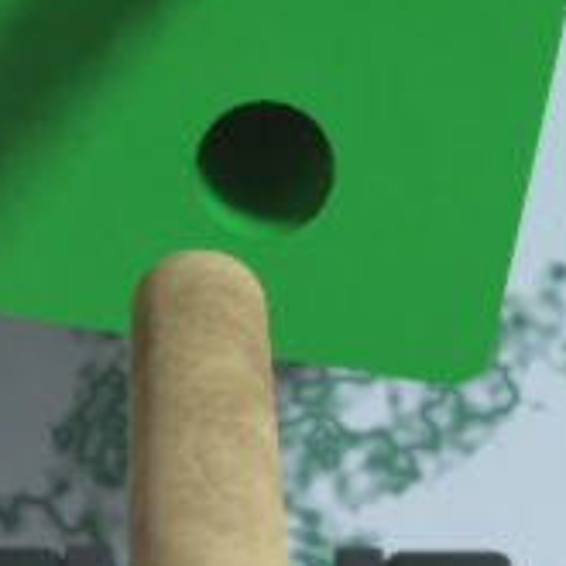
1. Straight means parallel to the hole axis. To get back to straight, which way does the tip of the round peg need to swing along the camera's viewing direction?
Away from the camera

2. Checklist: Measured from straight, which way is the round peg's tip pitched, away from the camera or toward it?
The tip is pitched 7° toward the camera.

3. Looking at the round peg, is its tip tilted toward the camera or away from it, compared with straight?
toward

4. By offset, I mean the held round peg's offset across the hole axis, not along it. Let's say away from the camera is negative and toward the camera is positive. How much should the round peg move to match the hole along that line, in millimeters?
+4.3 mm

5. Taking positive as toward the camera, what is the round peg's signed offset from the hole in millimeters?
-4.3 mm

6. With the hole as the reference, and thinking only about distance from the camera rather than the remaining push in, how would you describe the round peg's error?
Further from the camera than the target

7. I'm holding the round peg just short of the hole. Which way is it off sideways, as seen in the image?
Left.

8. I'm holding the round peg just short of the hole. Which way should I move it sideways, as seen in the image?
Right.

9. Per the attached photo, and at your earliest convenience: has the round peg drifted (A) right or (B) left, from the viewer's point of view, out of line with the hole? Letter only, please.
B
